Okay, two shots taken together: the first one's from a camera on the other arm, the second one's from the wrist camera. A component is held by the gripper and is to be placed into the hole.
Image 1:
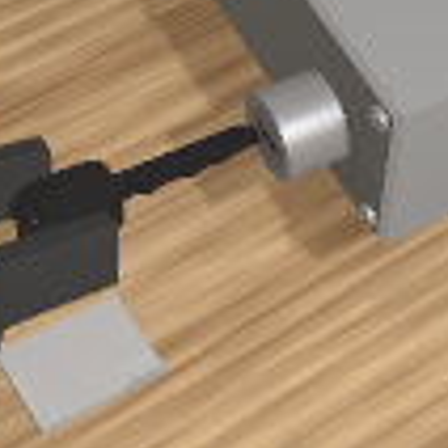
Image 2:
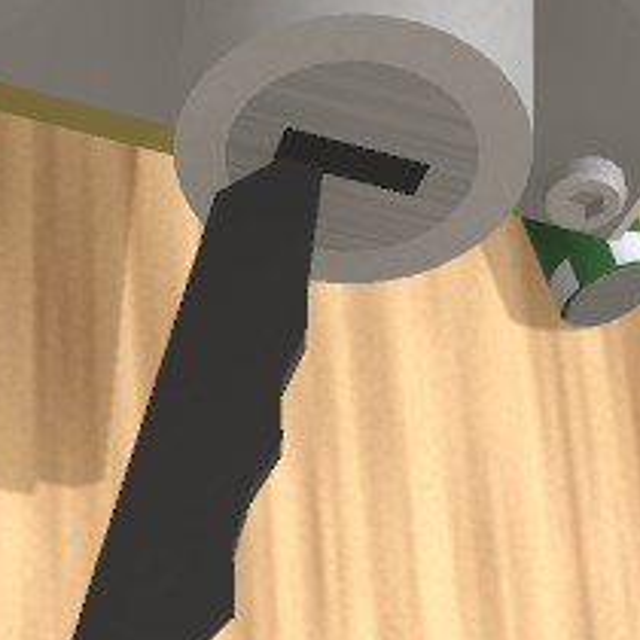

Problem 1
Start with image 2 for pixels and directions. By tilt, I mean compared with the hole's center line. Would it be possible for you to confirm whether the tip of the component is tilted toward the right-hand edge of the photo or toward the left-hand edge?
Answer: It is tilted toward the right-hand edge.
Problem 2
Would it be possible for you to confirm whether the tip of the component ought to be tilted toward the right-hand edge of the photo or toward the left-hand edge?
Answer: It ought to be tilted toward the left-hand edge.
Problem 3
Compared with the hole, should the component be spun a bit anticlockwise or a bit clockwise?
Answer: clockwise
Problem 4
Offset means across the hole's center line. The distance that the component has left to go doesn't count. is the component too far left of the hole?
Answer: yes
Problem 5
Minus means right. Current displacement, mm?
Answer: 3 mm
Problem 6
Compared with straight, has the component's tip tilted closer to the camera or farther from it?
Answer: Closer to the camera.
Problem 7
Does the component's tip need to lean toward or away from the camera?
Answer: It needs to lean away from the camera.
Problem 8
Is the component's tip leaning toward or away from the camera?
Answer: It's leaning toward the camera.
